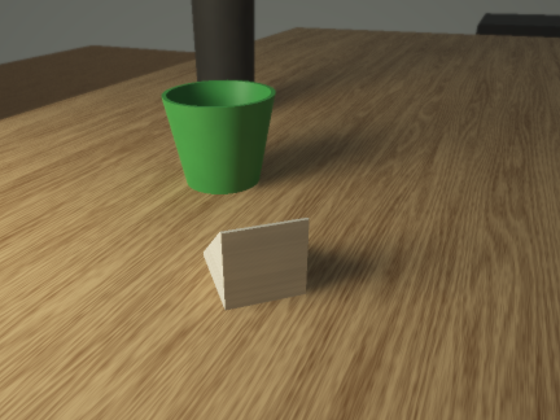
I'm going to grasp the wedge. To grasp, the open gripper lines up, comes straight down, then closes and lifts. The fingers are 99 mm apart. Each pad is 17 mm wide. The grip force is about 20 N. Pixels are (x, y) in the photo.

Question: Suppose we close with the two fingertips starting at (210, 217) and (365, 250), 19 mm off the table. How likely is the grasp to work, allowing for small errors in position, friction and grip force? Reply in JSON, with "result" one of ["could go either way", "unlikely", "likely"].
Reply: {"result": "unlikely"}
